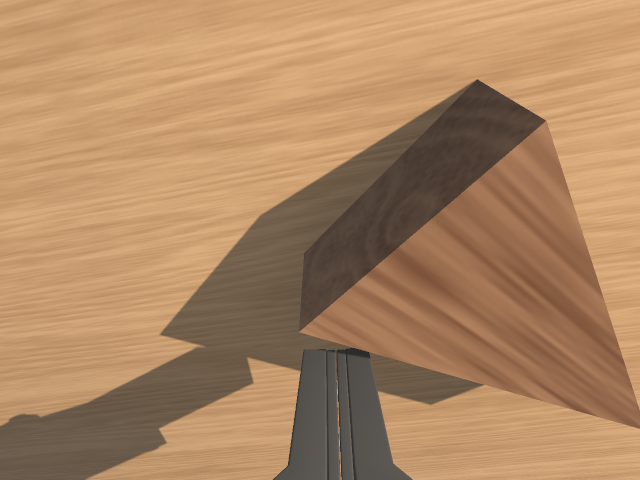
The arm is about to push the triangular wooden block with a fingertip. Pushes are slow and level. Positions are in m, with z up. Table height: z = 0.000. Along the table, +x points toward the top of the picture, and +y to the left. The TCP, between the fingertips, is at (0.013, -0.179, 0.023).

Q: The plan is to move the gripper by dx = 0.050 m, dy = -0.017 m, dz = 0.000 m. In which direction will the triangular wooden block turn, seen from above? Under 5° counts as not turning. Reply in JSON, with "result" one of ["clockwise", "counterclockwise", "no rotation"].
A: {"result": "clockwise"}
